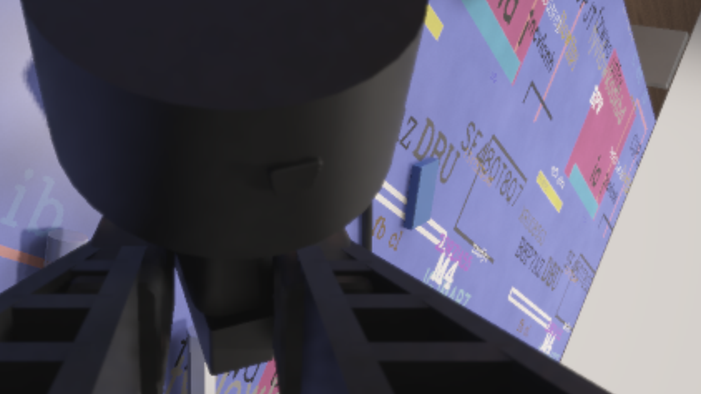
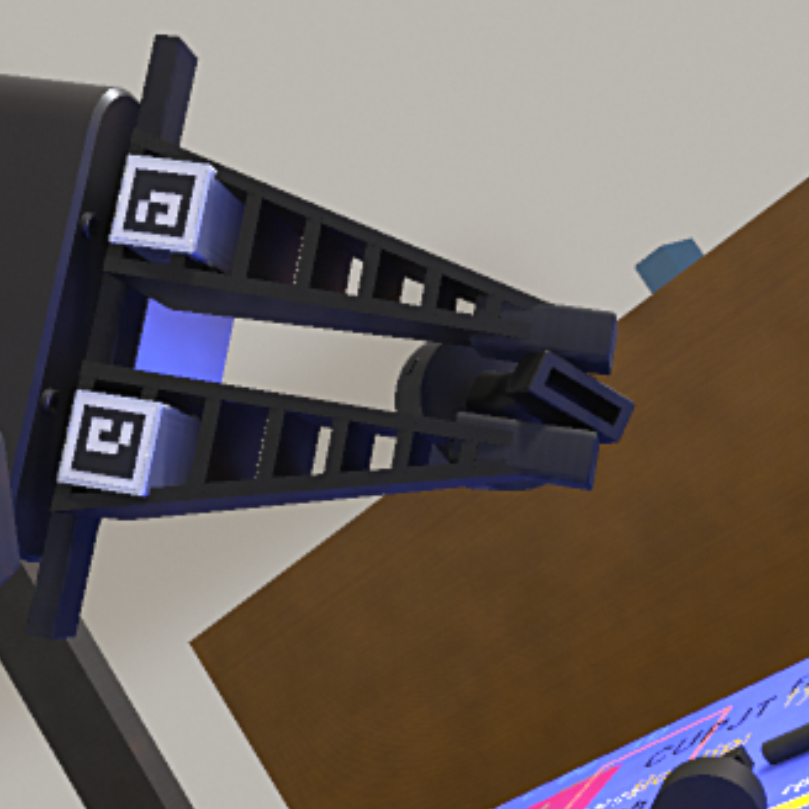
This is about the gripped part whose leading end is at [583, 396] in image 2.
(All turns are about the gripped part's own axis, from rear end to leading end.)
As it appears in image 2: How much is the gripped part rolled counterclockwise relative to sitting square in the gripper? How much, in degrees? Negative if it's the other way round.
-17

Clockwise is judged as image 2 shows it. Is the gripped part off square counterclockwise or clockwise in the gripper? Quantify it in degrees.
clockwise, 17°

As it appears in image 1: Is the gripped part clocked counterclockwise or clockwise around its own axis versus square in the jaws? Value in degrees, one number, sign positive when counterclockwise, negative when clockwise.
17

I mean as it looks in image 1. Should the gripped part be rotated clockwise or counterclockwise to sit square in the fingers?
clockwise
